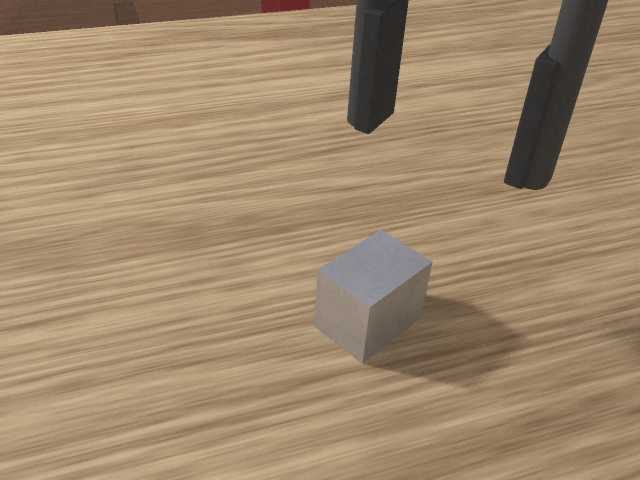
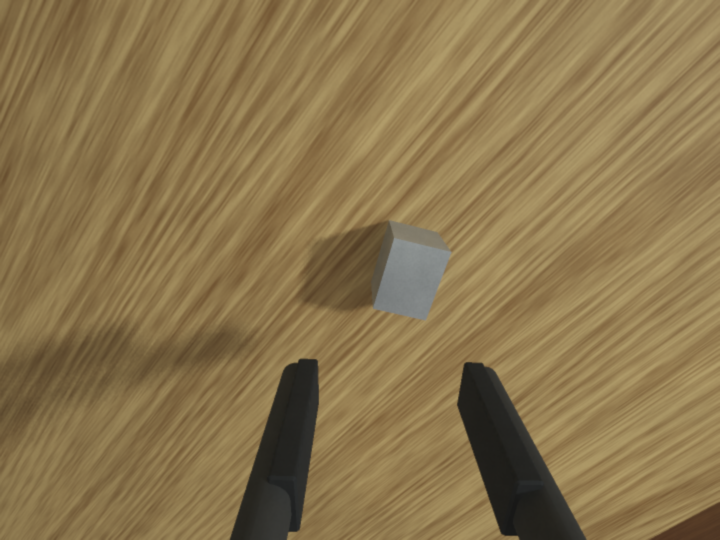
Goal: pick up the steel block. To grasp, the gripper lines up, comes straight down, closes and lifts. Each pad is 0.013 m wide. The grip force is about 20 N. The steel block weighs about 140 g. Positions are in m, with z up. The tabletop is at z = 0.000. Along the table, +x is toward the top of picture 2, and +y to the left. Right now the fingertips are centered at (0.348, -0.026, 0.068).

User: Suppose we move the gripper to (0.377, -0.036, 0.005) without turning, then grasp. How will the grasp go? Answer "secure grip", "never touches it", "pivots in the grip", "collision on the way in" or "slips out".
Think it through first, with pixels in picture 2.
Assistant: Open fingertips: (355, 225) and (451, 228)
Their height above the table: 0.005 m
Way in: clear.
The fingers overlap it by 0.021 m from their tips.
Width at the pads: 0.023 m
Once gripped, the pads press on it head-on.
Weight: about 140 g
Center of mass: (406, 268), 0.014 m horizontally from the middle of where it's gripped
The pads can hold that.
Answer: secure grip

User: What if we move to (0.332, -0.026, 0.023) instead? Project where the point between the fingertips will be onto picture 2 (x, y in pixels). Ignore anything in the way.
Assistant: (381, 340)

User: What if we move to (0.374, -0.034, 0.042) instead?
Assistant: (409, 264)

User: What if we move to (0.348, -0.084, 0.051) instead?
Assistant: (558, 346)

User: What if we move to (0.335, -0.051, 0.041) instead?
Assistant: (449, 360)

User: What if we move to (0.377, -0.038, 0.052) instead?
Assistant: (429, 267)

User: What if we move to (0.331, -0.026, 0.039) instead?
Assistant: (382, 365)

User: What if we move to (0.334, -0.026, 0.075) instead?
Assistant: (389, 435)
